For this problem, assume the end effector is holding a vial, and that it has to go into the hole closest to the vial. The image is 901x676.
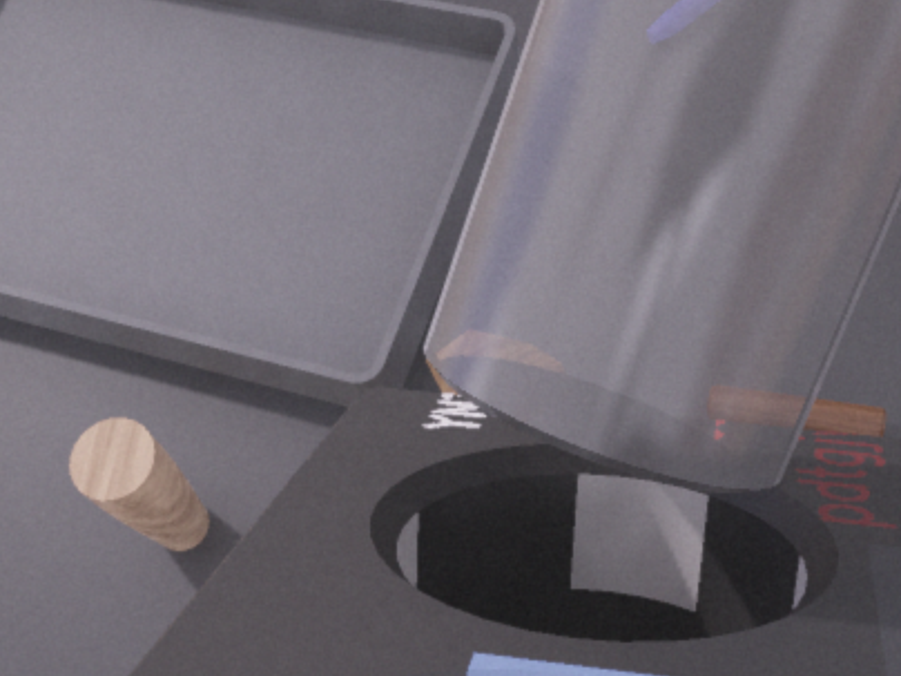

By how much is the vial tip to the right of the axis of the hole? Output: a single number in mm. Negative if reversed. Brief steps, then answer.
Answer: Leading end at (598, 420), hole at (602, 528)
Gap along the axis ≈ 6.6 mm
Pushed straight in, it lands at (592, 500)
Its miss has a component of 11.9 px to the left
Scale that way ≈ 13.26 px/mm
Offset = 11.9 / 13.26 = 0.9 mm
Answer: -0.9

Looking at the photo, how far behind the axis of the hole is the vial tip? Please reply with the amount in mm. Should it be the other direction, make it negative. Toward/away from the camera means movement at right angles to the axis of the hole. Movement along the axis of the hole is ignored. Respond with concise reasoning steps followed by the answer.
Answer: Leading end at (598, 420), hole at (602, 528)
Gap along the axis ≈ 6.6 mm
Pushed straight in, it lands at (592, 500)
Its miss has a component of 27.2 px away from the viewer
Scale that way ≈ 5.33 px/mm
Offset = 27.2 / 5.33 = 5.1 mm
Answer: +5.1

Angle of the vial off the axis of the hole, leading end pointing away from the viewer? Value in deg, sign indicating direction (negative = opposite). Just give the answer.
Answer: -7
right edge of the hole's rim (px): (809, 544)
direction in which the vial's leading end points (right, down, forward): [-0.32, 0.90, 0.29]
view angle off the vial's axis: 78 degrees
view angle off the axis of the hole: 66 degrees
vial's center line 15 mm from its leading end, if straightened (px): (613, 222)
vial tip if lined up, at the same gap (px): (608, 445)
